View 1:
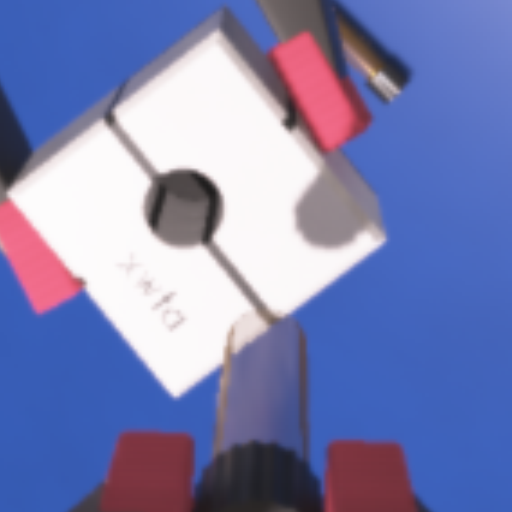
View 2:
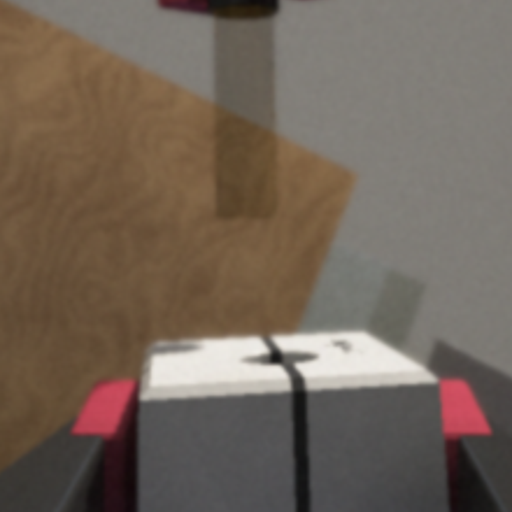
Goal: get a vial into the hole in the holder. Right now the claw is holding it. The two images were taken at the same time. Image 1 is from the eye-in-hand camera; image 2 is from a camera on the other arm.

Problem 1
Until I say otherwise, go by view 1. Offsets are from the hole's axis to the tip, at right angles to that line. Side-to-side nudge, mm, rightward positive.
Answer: -12.0 mm
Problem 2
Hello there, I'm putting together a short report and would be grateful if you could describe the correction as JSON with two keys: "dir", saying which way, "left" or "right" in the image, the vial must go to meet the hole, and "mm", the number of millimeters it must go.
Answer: {"dir": "left", "mm": 12.0}
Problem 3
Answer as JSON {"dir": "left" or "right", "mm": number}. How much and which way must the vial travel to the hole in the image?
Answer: {"dir": "left", "mm": 12.0}
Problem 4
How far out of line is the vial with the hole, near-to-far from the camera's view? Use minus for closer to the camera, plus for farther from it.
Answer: +8.5 mm
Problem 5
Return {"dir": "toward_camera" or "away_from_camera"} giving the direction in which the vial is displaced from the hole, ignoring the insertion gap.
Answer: {"dir": "away_from_camera"}
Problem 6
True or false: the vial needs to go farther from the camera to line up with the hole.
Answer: False
